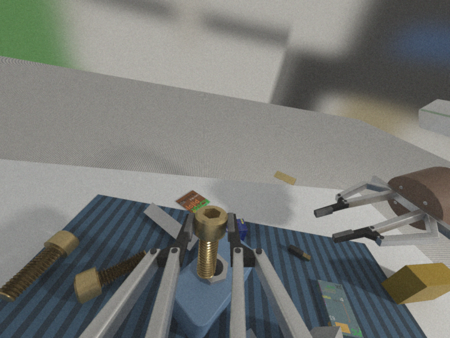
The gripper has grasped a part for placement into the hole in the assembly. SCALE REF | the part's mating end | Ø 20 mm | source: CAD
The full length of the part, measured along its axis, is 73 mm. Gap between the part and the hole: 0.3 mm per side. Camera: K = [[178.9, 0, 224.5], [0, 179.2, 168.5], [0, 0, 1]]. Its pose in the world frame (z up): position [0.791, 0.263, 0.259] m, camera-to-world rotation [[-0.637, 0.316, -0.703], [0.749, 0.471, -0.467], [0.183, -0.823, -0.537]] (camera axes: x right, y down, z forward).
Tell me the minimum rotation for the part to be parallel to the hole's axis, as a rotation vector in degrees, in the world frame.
[-12, 8, 0]
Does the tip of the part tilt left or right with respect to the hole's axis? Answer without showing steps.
right
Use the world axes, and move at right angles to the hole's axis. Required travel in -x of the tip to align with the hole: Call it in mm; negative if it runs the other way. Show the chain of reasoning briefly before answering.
Move right ≈ 8.1 mm, along [-0.49, 0.87, 0.00]
Move away from the camera ≈ 12.1 mm, along [-0.87, -0.49, 0.00]
x: 8.1 × -0.49 + 12.1 × -0.87 = -14.5 mm
Answer: 14.5
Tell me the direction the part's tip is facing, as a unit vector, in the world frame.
[0.13, 0.20, -0.97]
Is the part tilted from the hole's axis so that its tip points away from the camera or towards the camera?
towards
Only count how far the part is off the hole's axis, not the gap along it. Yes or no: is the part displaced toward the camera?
Yes
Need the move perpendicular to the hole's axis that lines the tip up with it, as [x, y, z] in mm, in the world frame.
[-14.5, 1.1, 0.0]
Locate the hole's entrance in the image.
[214, 266]
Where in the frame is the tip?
[205, 271]
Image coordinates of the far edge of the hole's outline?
[216, 258]
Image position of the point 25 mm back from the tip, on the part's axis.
[207, 253]
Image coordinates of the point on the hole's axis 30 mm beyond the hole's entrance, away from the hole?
[218, 251]
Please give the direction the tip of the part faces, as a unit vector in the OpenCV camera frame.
[-0.11, 0.93, 0.34]
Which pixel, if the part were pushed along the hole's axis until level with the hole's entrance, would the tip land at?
[204, 275]
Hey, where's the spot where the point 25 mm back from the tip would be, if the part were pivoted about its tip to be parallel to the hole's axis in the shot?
[209, 258]
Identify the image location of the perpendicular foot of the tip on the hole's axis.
[215, 262]
